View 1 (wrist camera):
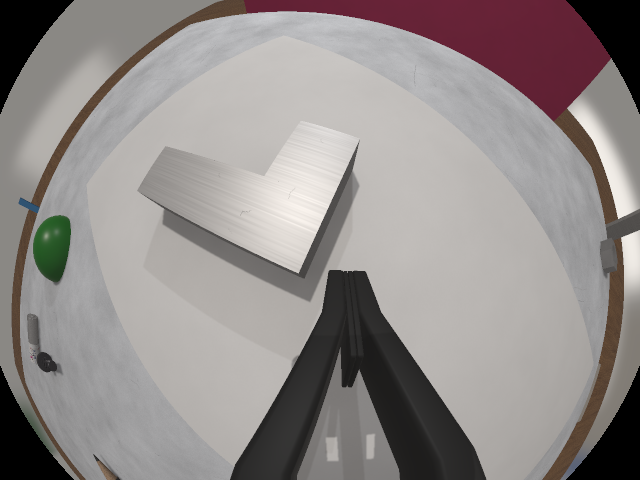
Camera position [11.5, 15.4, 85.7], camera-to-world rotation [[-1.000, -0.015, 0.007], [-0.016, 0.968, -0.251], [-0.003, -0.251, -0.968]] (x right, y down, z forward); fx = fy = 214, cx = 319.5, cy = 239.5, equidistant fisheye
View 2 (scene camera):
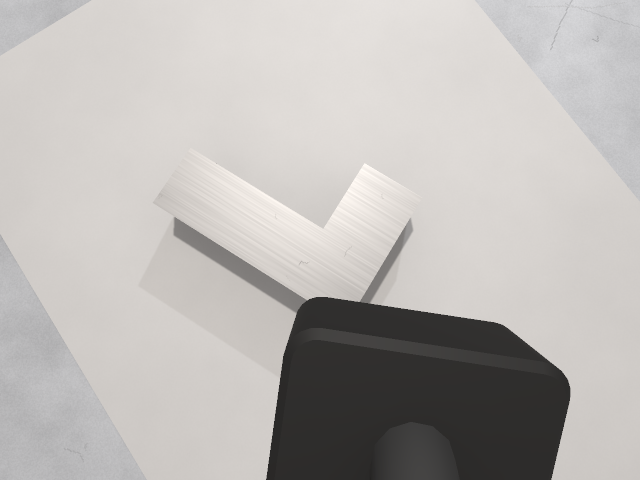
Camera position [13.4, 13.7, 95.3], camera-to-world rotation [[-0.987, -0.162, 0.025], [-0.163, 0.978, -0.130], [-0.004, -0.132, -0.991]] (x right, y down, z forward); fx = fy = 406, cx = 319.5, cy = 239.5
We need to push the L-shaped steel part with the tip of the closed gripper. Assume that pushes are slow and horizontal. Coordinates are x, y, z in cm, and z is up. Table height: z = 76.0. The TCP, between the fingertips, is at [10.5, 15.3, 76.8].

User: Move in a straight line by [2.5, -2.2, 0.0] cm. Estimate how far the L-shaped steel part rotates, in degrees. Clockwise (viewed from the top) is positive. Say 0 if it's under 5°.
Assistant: 0

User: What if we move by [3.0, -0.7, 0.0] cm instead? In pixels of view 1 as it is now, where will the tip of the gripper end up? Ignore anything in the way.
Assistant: [273, 272]

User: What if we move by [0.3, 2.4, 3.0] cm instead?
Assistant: [344, 372]
